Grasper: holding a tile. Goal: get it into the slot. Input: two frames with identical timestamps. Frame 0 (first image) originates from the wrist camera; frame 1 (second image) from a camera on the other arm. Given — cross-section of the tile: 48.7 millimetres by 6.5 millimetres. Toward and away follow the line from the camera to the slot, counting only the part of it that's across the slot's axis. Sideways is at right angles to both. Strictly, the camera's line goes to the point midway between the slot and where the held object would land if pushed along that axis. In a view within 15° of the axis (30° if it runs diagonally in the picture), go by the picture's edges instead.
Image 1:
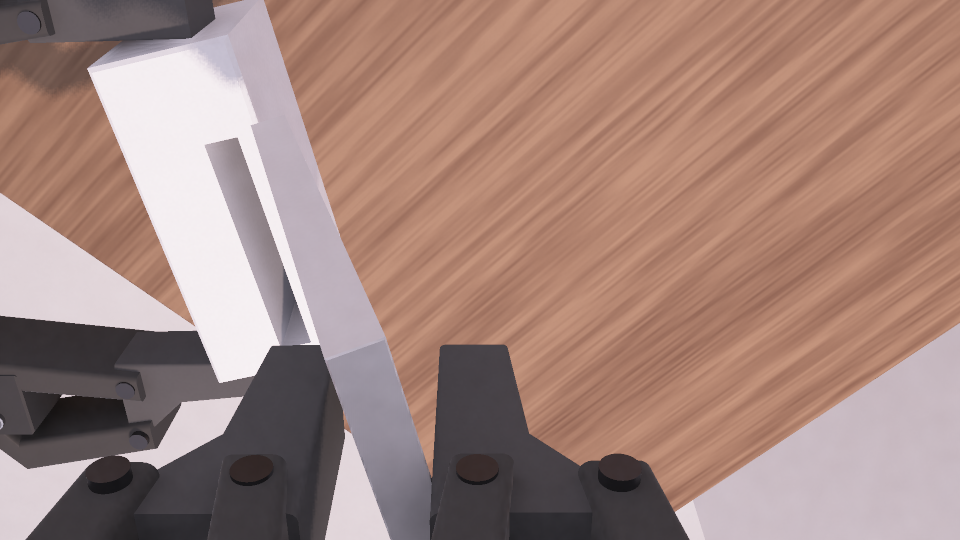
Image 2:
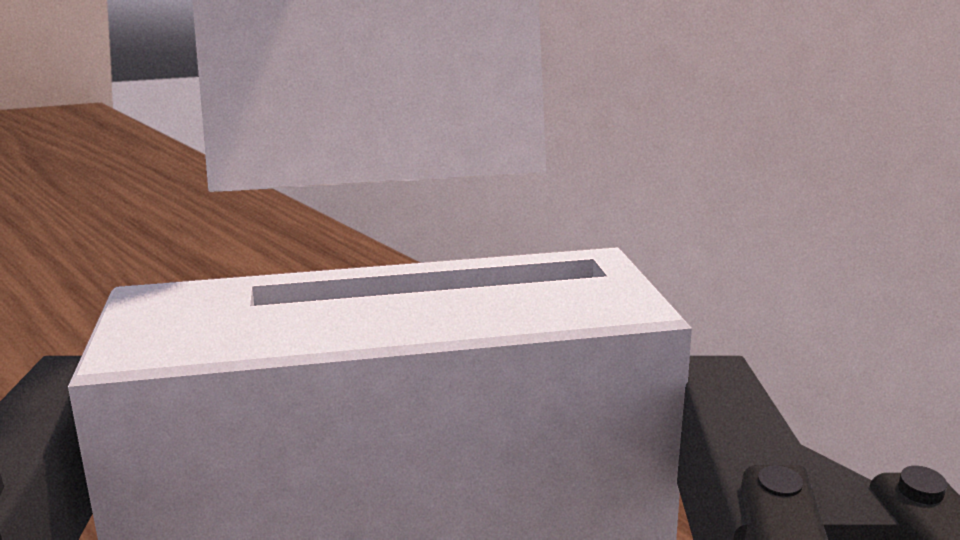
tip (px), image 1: [307, 234]
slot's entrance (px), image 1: [260, 248]
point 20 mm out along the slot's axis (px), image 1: [242, 293]
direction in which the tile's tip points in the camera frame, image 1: [-0.29, -0.39, 0.88]
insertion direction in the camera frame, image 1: [-0.03, -0.45, 0.89]
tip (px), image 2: [380, 182]
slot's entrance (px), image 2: [430, 281]
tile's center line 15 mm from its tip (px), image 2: [374, 78]
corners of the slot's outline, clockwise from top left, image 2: [252, 286], [593, 258], [607, 276], [250, 306]
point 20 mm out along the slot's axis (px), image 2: [425, 141]
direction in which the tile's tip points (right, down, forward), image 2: [0.05, 0.99, 0.11]
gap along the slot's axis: 11 mm
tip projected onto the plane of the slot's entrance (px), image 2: [384, 251]
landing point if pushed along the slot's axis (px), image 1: [314, 212]

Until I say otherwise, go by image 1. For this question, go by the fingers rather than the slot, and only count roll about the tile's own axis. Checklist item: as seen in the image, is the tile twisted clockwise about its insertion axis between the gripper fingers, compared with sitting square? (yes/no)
No

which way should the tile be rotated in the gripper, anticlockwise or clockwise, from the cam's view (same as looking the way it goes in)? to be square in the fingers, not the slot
clockwise

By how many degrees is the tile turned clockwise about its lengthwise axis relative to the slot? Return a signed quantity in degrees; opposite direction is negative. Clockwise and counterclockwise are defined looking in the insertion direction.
0

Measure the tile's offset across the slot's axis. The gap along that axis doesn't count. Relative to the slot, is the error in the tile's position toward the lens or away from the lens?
Toward the lens

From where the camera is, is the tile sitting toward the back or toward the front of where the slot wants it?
front

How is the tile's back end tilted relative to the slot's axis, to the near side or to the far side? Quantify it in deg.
near side, 9 deg

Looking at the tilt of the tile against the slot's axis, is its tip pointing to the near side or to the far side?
far side

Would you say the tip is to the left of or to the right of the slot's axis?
right

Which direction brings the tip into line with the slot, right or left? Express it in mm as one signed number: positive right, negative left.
-8

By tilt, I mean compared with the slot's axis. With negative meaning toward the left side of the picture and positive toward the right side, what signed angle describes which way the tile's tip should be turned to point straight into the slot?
+13°

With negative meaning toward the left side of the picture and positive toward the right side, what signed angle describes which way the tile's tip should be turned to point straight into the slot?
+13°

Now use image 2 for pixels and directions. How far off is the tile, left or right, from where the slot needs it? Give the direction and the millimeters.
7 mm left

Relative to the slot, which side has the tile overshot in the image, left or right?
Left

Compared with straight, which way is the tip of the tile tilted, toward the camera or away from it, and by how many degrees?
Toward the camera, 15°

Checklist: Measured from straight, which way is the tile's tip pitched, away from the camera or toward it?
The tip is pitched 15° toward the camera.
